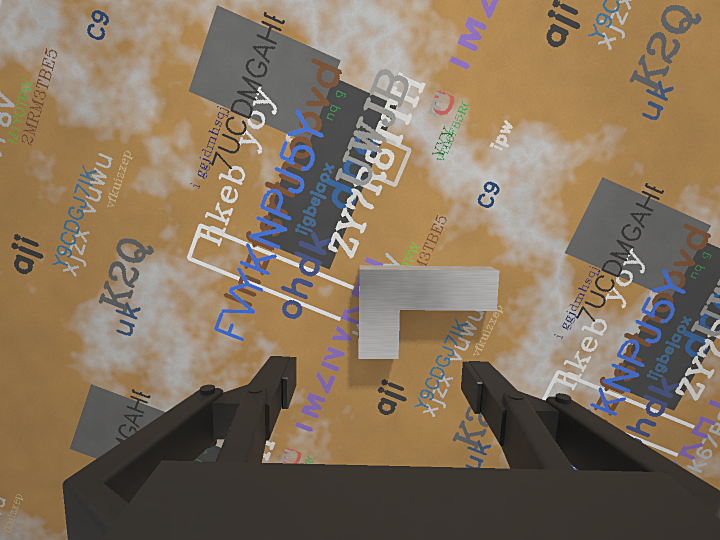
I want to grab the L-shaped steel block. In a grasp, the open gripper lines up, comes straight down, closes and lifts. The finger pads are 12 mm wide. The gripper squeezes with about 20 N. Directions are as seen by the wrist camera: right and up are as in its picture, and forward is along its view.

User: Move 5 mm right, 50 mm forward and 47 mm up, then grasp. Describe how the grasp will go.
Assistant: A finger hits the L-shaped steel block on the way in.

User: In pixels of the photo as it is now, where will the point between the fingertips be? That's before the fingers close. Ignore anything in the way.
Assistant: [384, 261]

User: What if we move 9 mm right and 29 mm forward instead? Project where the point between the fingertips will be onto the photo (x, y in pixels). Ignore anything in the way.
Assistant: [395, 357]

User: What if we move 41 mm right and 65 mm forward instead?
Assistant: [445, 344]

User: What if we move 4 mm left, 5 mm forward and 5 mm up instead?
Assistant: [369, 358]

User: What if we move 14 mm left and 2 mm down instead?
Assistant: [343, 377]

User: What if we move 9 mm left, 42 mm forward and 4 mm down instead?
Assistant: [356, 359]

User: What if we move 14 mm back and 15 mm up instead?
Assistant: [381, 342]

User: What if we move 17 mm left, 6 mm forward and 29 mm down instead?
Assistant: [337, 437]
